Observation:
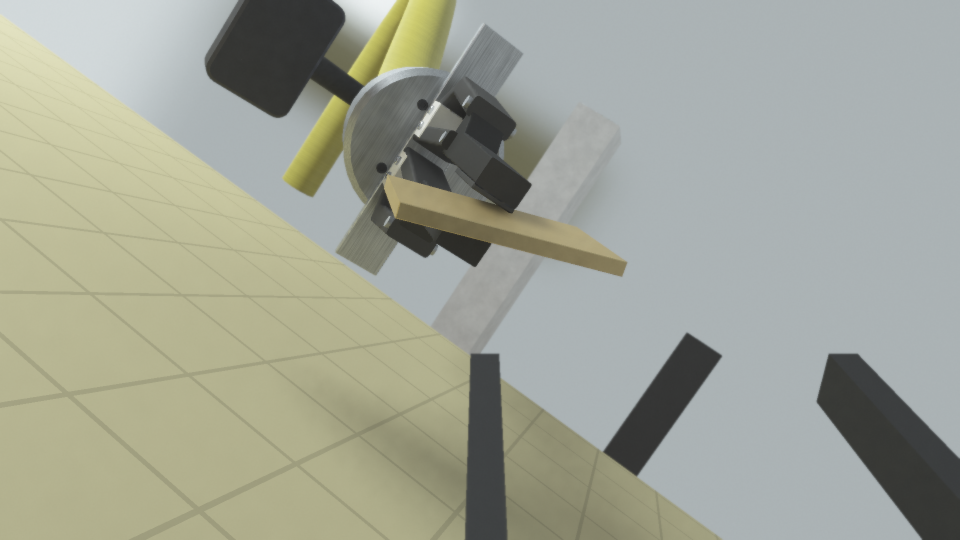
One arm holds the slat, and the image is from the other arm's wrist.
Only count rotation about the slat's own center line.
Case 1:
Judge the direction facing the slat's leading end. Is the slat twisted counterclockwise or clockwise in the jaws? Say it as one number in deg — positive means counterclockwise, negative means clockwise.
17
